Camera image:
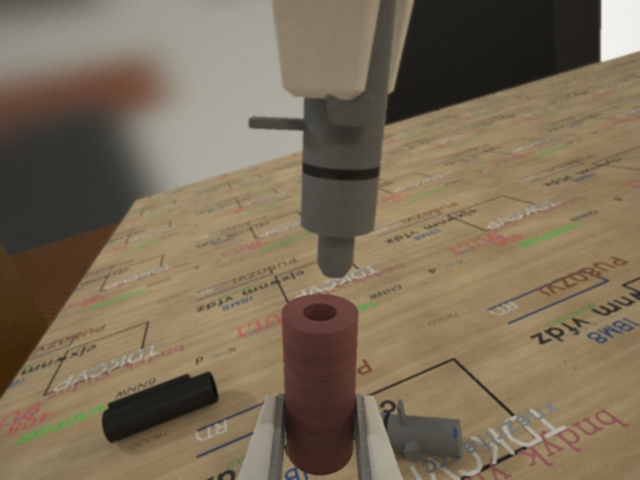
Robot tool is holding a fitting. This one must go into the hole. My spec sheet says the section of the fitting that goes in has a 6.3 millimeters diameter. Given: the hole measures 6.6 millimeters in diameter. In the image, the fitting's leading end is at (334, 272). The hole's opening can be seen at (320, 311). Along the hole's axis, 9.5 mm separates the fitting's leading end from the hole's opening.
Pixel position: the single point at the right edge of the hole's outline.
(337, 312)

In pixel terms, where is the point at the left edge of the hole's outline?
(302, 311)

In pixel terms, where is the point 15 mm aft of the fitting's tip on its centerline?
(339, 189)

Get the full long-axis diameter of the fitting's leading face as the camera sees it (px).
25

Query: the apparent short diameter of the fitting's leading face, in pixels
11

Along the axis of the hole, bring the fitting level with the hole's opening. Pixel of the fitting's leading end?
(333, 319)

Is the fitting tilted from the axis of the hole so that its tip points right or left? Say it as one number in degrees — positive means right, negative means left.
-3

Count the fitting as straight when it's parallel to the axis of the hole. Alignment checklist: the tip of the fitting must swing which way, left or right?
right

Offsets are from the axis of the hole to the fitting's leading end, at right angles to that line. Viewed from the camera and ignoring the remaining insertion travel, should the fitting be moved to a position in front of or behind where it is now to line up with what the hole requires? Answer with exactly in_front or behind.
behind

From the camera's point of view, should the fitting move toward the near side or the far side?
Toward the far side.
